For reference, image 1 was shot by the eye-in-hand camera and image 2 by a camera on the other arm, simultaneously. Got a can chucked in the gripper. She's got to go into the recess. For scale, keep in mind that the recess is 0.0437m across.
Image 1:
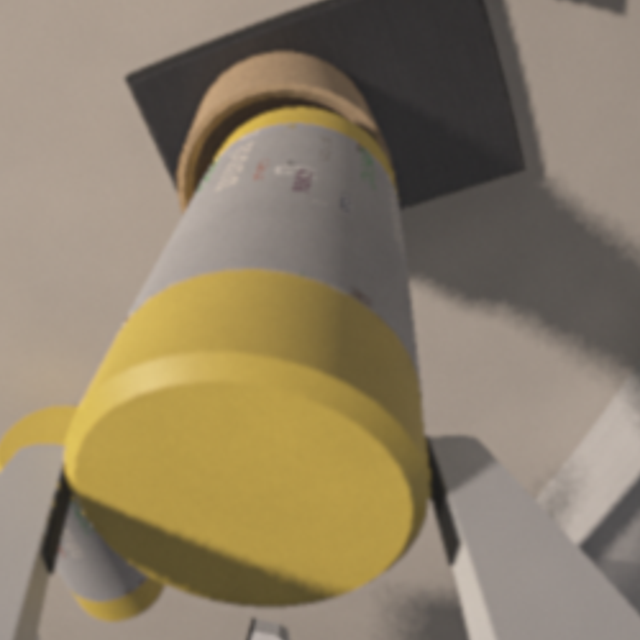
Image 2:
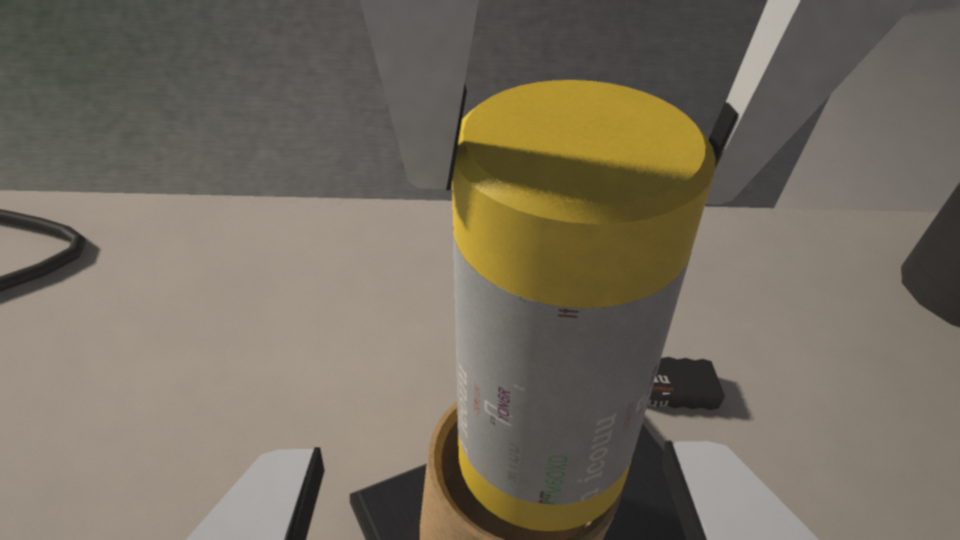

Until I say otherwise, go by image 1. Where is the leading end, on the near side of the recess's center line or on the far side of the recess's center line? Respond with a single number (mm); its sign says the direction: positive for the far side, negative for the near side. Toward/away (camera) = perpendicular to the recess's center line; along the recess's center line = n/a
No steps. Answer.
0.8
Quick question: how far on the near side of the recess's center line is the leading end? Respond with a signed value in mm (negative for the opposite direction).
-0.8
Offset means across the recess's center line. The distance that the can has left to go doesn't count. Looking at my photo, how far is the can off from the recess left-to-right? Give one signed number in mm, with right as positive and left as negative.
+3.7 mm
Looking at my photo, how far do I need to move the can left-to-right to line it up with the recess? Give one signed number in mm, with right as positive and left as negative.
-3.7 mm
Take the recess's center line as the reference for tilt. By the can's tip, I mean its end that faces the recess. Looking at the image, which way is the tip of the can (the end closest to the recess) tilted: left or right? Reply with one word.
right
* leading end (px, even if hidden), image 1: (302, 195)
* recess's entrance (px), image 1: (286, 190)
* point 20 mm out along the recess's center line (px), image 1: (287, 226)
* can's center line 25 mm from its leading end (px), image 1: (293, 244)
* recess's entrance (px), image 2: (526, 459)
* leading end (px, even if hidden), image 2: (542, 455)
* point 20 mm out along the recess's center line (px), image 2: (539, 412)
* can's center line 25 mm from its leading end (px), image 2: (549, 394)
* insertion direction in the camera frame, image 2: [-0.11, 0.74, 0.66]
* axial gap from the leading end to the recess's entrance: 2.3 mm
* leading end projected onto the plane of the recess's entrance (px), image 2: (540, 460)
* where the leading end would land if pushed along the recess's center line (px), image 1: (302, 192)
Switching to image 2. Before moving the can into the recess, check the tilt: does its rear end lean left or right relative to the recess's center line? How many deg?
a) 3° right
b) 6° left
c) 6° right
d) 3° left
b
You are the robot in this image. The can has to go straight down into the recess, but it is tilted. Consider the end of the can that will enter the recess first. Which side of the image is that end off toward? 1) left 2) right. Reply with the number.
2
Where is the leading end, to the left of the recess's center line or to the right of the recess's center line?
right
